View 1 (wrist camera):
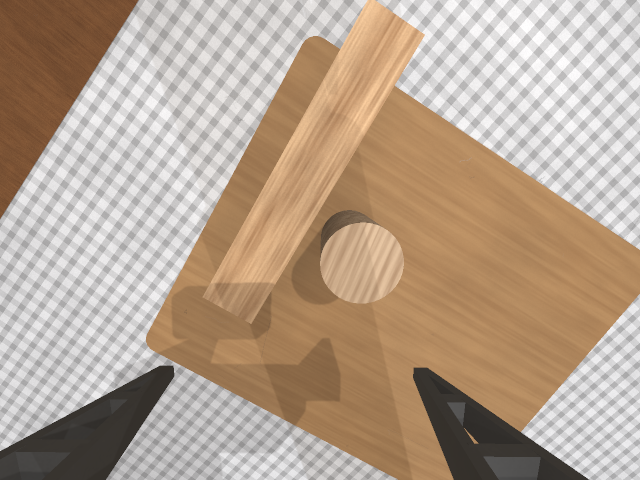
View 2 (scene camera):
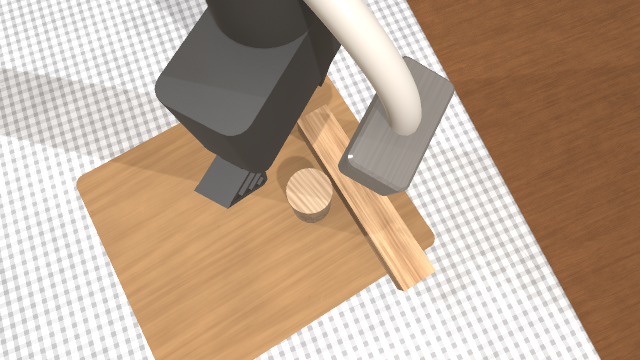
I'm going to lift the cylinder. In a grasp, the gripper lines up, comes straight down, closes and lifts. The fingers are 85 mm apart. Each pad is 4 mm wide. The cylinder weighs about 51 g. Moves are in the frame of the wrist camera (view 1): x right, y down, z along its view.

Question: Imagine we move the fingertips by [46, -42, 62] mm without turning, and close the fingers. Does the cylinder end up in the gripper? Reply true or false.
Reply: true

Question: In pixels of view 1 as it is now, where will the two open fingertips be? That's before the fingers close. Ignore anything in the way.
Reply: [309, 247] and [459, 248]

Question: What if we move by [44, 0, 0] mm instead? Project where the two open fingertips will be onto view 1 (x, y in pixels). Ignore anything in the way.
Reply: [298, 370] and [538, 372]

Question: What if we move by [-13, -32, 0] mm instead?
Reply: [138, 279] and [377, 281]

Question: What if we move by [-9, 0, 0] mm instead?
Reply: [149, 370] and [388, 372]
